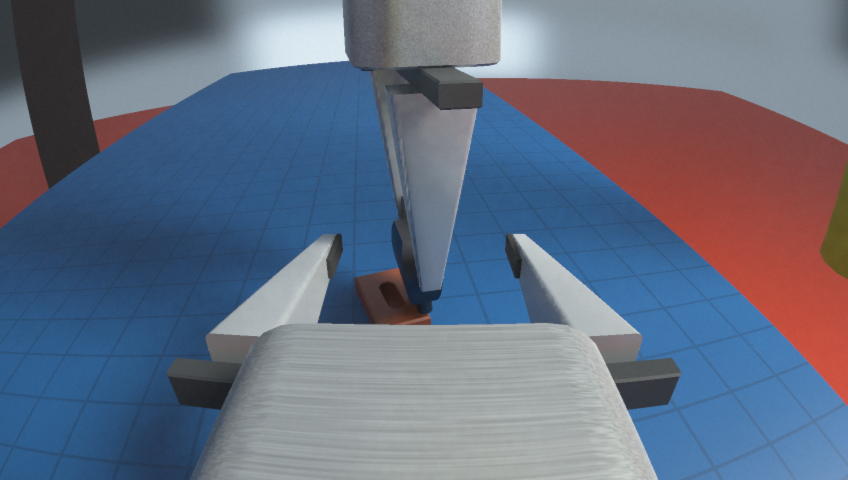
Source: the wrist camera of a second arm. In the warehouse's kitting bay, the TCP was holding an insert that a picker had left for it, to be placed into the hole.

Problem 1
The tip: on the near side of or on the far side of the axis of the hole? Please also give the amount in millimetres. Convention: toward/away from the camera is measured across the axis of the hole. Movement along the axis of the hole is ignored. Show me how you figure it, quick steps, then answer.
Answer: Tip at (422, 302), hole at (391, 294)
Gap along the axis ≈ 1.1 mm
Pushed straight in, it lands at (422, 304)
Its miss has a component of 11.6 px to the near side
Scale that way ≈ 1.51 px/mm
Offset = 11.6 / 1.51 = 7.7 mm
Answer: Near side, 7.7 mm

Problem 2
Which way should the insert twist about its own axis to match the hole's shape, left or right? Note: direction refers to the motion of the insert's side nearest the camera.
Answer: Right

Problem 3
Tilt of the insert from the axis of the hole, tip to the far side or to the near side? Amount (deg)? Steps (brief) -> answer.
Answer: Tip at (422, 302)
10 mm back along its center line: (418, 279)
If it were straight, that would be at (421, 280)
The difference has a component of 1.3 px to the far side
At about 1.5 px/mm, that's 1.3 / 1.5 = 0.9 mm
Its tail end leans asin(0.9 / 10) = 5° that way, so its tip points to the near side
Answer: Near side, 5°

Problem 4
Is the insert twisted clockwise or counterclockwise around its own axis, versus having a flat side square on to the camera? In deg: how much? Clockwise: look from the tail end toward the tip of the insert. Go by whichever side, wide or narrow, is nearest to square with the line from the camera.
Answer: Counterclockwise, 6°

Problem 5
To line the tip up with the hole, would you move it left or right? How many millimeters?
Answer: Left, 11.6 mm
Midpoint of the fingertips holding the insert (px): (418, 259)
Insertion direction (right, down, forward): [0.02, 0.87, 0.48]
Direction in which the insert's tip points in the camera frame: [0.13, 0.90, 0.41]
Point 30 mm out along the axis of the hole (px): (387, 227)
